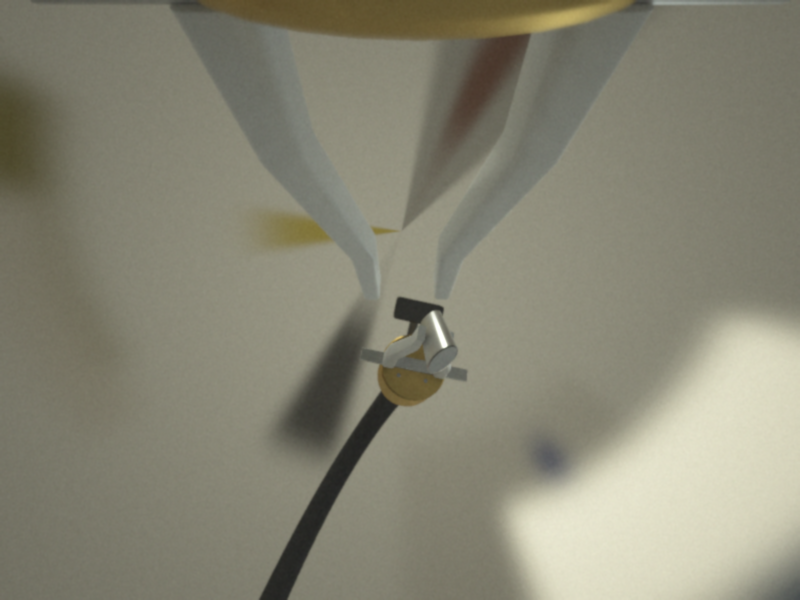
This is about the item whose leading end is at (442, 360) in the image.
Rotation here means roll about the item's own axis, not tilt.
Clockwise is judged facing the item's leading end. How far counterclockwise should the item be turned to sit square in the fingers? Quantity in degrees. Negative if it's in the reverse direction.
31.5
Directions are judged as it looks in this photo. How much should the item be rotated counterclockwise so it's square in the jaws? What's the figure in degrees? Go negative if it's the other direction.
31.5
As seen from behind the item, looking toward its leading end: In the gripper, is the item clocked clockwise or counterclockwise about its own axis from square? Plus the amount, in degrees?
31.5 degrees counterclockwise
